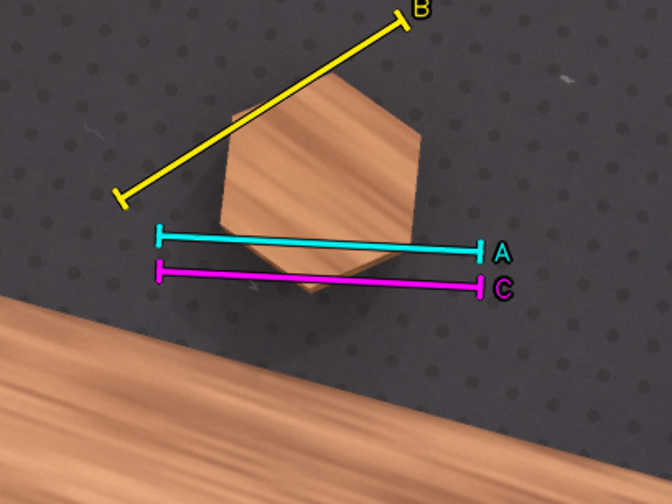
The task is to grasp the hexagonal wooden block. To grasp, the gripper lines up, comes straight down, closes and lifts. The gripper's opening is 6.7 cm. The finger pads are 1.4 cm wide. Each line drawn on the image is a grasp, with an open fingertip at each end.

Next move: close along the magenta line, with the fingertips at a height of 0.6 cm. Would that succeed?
No
